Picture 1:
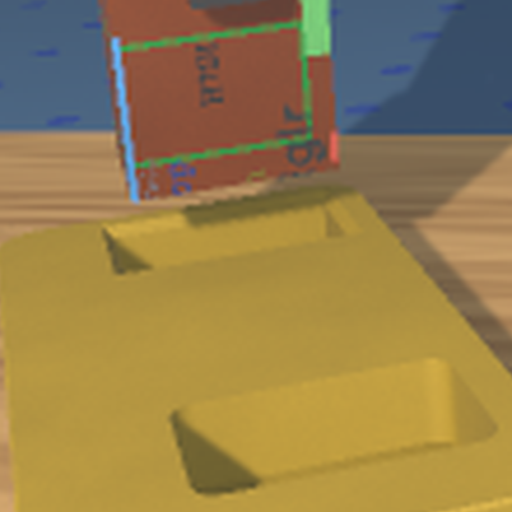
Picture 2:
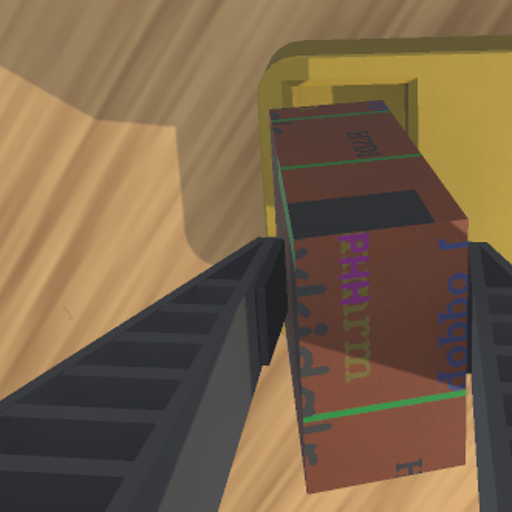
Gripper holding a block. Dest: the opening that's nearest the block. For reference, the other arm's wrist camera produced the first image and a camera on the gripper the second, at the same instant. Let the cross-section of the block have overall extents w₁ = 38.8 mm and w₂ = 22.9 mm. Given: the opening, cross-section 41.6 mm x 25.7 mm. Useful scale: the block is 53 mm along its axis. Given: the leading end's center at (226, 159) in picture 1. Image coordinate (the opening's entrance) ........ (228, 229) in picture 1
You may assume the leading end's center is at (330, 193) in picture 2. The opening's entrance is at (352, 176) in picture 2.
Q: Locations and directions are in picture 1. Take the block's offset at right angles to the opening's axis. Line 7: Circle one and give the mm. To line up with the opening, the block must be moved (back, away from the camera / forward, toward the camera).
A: Forward, toward the camera, 5 mm
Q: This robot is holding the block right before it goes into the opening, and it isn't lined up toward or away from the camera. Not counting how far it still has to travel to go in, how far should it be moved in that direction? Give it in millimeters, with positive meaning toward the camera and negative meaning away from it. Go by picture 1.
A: +5 mm
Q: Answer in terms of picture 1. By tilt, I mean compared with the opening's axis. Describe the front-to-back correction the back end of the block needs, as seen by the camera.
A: Leaning away from the camera
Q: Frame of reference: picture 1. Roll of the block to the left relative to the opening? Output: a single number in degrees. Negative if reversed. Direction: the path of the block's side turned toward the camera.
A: 0
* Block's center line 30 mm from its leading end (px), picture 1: (211, 12)
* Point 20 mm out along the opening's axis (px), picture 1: (216, 128)
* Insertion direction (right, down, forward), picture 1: [0.09, 0.97, 0.24]
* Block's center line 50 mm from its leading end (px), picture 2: (381, 346)
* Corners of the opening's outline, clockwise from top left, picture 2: (290, 89), (408, 86), (410, 257), (299, 261)
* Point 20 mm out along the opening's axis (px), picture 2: (352, 217)
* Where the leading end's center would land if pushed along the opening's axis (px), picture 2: (331, 169)
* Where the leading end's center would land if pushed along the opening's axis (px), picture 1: (234, 221)
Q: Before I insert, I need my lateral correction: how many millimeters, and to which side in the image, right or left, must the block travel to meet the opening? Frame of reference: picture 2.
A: 5 mm, right
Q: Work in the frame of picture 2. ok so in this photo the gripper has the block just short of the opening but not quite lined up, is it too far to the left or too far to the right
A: too far to the left
